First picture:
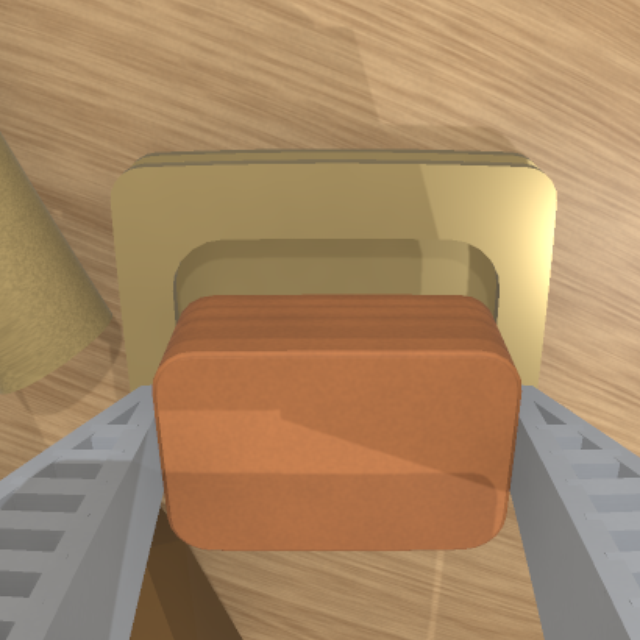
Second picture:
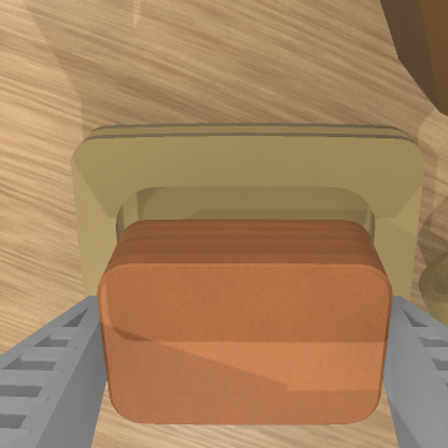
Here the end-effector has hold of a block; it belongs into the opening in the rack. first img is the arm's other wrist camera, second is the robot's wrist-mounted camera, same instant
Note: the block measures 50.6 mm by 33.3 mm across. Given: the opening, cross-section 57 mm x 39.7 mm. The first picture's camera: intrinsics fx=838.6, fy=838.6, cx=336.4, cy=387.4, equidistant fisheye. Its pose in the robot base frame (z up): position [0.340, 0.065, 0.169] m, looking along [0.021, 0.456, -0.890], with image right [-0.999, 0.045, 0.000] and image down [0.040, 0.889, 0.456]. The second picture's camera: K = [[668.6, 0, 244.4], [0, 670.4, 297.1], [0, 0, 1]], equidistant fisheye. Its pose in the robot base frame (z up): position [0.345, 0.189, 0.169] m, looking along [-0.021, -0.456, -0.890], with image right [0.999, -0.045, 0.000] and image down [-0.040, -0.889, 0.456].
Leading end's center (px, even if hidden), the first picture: (336, 388)
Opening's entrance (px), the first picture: (336, 346)
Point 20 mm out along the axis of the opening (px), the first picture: (336, 398)
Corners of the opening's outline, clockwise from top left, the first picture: (169, 240), (503, 240), (486, 441), (186, 441)
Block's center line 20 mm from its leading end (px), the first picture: (337, 452)
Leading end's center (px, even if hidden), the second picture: (245, 294)
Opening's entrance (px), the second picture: (245, 271)
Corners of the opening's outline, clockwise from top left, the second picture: (112, 187), (378, 187), (364, 347), (126, 347)
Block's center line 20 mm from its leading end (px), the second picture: (244, 345)
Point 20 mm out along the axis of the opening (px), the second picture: (245, 314)
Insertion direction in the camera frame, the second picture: [0.00, -0.46, 0.89]
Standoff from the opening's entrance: 14 mm
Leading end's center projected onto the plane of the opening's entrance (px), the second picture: (245, 266)
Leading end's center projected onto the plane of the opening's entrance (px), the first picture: (336, 352)
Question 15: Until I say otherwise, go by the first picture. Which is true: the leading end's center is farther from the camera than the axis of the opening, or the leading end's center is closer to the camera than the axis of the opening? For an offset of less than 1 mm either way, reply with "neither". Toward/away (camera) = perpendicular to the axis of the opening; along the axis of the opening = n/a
Farther
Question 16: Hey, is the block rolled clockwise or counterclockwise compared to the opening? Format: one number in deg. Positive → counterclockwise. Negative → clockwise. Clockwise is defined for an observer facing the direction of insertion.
0
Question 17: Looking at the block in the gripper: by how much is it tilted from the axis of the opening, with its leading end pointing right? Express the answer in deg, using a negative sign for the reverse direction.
0
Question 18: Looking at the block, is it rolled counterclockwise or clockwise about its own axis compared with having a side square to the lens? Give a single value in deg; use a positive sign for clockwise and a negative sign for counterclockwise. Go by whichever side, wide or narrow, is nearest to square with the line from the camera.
0
